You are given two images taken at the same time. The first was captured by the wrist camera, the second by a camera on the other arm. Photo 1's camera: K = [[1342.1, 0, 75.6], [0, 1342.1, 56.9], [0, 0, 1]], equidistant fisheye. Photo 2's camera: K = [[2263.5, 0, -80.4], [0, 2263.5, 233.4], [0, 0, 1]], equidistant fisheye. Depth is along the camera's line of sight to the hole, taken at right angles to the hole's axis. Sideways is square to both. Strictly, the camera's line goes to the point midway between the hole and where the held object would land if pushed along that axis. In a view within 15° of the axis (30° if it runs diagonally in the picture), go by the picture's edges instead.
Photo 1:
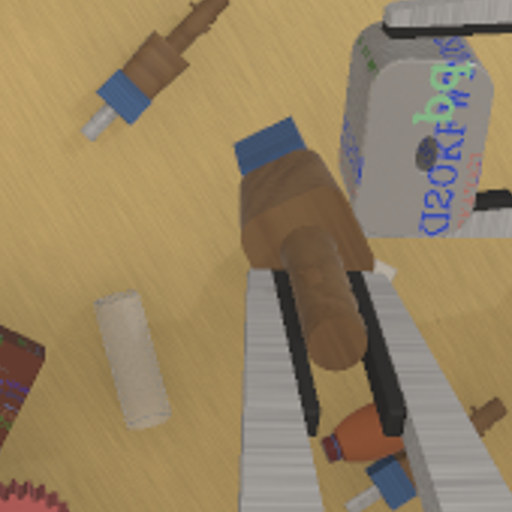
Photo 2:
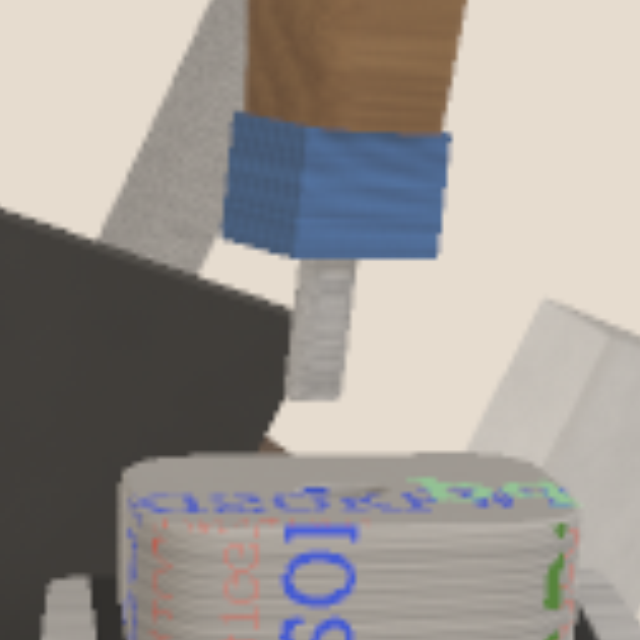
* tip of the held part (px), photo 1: (273, 141)
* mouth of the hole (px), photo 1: (427, 155)
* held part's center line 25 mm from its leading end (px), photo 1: (292, 202)
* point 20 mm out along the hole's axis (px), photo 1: (453, 212)
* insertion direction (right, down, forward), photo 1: [0.02, -0.39, 0.92]
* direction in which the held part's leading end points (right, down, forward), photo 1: [0.02, -0.31, 0.95]
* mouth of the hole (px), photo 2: (342, 489)
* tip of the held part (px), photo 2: (312, 397)
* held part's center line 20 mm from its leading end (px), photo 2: (338, 171)
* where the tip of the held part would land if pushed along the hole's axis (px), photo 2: (312, 410)
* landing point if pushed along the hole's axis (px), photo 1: (272, 138)

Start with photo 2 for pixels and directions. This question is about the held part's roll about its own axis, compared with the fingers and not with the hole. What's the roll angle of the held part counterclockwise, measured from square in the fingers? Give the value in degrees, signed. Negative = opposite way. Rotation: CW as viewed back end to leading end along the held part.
29.5

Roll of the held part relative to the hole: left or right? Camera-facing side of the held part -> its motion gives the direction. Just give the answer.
right

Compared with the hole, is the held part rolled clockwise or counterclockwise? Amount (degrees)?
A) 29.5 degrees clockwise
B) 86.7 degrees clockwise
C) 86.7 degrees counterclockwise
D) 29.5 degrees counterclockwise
D

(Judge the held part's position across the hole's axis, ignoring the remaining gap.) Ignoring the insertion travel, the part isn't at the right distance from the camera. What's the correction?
Bring it closer to the camera.

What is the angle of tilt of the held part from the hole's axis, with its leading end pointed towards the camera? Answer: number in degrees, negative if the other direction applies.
1.1

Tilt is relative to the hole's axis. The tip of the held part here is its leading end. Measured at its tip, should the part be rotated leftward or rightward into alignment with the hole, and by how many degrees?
Rightward, 4.8°

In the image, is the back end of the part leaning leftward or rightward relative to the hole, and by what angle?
Rightward, 4.8°

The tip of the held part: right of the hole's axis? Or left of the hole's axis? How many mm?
2.8 mm left

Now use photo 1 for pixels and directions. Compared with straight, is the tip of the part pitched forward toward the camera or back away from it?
The tip is pitched back away from the camera.
